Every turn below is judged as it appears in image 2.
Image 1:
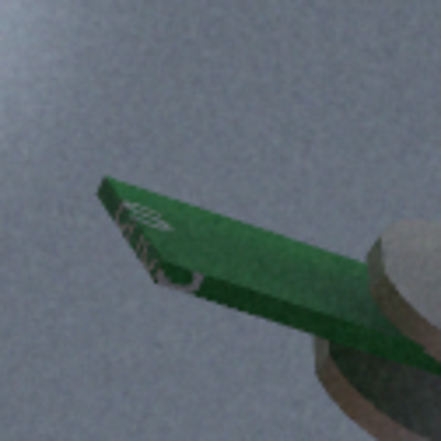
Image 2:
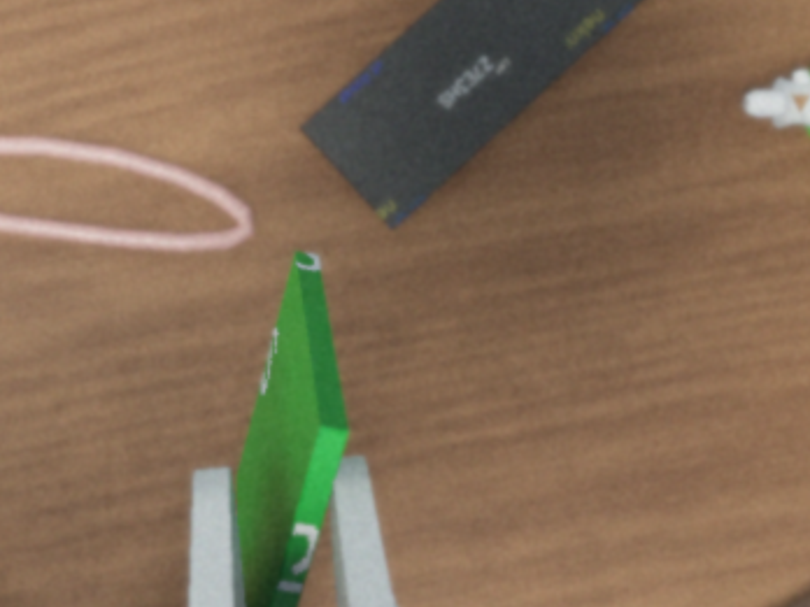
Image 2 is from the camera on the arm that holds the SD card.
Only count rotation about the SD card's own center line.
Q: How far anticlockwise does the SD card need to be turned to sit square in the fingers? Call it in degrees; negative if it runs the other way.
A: 17
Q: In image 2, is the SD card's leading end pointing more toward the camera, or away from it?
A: Away
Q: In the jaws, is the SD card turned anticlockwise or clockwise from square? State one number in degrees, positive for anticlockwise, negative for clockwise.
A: -17
